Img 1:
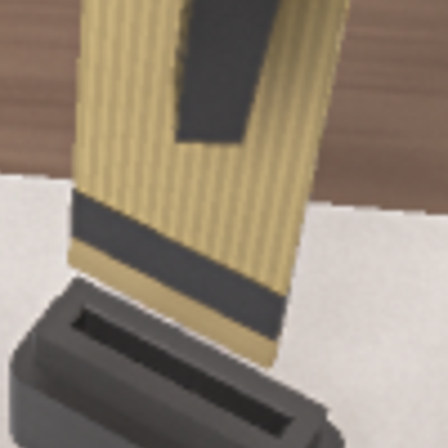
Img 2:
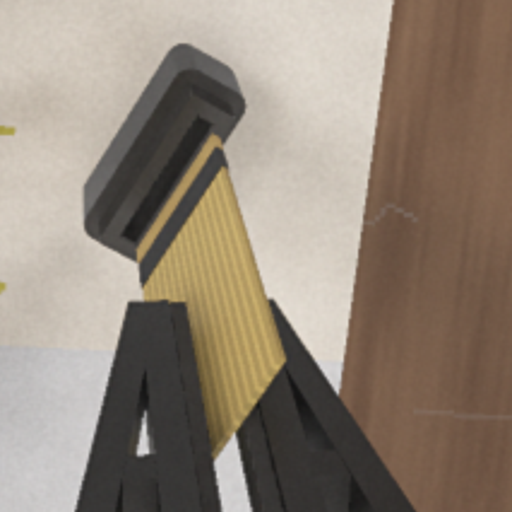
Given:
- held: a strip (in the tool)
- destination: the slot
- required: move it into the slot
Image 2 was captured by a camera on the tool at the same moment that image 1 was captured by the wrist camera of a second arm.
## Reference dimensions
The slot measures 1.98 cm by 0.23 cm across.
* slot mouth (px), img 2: (166, 181)
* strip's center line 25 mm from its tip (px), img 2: (196, 290)
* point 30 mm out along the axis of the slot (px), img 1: (211, 136)
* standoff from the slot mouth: 6.9 mm
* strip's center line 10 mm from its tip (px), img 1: (179, 237)

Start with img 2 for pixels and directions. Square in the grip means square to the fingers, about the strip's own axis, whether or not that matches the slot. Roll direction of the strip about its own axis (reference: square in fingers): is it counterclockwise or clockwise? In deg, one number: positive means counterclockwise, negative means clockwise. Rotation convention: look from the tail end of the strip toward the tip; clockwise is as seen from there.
-30.8

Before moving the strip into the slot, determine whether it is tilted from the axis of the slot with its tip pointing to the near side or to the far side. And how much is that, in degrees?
0.0°
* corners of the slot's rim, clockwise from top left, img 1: (85, 305), (291, 415), (278, 435), (70, 324)
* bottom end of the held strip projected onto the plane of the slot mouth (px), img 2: (173, 172)
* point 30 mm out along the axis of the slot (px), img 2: (187, 292)
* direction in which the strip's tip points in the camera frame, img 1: [-0.02, 0.62, 0.78]
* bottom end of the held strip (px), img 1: (169, 312)
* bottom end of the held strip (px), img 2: (177, 194)

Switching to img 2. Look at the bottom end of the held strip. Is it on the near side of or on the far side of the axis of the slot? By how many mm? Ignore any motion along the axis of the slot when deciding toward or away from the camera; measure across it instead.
near side, 1.1 mm
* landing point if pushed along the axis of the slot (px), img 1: (163, 360)
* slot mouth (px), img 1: (179, 369)

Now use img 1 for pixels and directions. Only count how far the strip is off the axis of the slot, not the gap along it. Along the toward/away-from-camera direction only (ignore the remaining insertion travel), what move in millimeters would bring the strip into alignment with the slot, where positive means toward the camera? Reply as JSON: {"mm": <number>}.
{"mm": 0.7}
